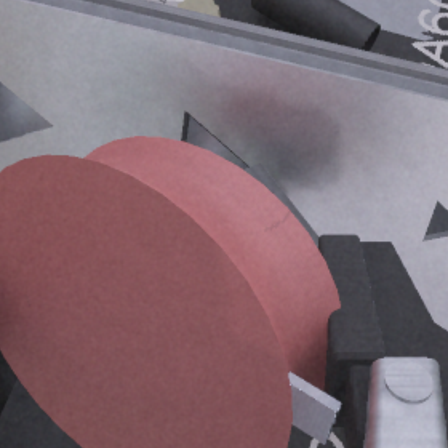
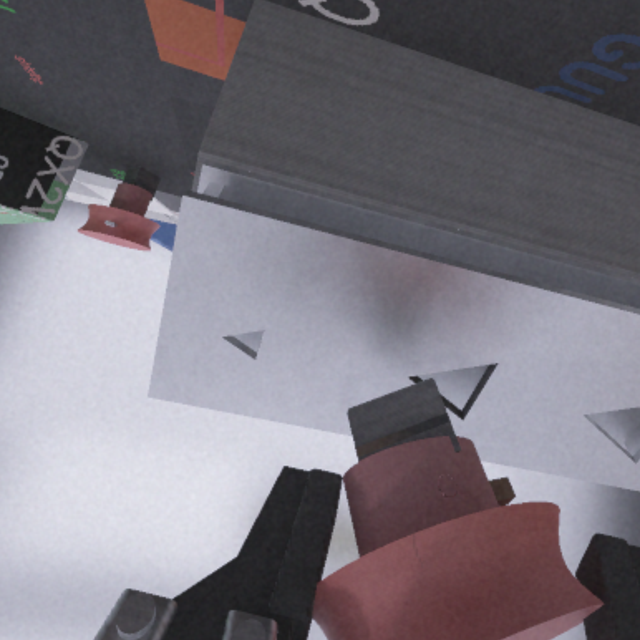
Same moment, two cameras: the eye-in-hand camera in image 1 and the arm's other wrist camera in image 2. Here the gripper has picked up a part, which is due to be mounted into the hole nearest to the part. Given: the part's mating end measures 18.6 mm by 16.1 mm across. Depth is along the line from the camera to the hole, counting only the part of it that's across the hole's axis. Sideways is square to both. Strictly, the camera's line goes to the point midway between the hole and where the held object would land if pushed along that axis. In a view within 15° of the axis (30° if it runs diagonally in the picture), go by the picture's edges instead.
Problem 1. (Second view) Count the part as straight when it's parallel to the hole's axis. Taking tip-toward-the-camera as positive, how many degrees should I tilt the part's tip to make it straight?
-13 degrees
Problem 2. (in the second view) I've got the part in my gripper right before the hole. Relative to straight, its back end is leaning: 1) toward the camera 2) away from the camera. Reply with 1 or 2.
2
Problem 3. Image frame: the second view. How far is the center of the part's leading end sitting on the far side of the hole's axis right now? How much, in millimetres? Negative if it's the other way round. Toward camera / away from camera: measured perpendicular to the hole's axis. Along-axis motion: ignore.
-8.9
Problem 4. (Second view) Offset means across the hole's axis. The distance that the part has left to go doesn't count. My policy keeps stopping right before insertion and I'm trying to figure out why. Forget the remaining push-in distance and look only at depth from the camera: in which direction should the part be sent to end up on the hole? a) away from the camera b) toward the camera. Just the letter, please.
a
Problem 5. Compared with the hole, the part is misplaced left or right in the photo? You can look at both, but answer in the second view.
Left
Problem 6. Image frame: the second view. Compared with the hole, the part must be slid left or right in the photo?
Right
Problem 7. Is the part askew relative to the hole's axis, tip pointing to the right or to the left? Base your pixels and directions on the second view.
Left
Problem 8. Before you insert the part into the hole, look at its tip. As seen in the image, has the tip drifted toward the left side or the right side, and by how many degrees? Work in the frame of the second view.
The left side, 15 degrees
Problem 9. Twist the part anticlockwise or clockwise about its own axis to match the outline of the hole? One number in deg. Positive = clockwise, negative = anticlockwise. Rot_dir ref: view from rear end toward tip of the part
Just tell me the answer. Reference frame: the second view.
-2
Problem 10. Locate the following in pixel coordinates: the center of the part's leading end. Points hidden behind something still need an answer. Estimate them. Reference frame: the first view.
[274, 218]
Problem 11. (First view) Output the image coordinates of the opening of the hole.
[207, 165]
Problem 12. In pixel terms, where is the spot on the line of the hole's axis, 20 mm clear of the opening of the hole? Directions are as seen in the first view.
[171, 211]
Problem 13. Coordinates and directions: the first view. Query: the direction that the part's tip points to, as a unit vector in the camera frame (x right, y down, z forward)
[0.44, -0.17, 0.88]
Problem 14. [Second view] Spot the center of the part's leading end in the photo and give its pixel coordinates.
[393, 403]
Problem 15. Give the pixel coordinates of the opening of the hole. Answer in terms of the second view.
[456, 387]
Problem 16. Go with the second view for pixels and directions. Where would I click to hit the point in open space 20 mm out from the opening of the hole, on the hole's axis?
[468, 472]
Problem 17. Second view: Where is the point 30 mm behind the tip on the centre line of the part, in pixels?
[446, 573]
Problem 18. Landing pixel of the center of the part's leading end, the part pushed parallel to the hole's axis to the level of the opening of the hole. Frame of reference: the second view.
[392, 366]
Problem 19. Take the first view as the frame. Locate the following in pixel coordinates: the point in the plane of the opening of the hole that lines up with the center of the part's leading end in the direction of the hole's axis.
[282, 195]
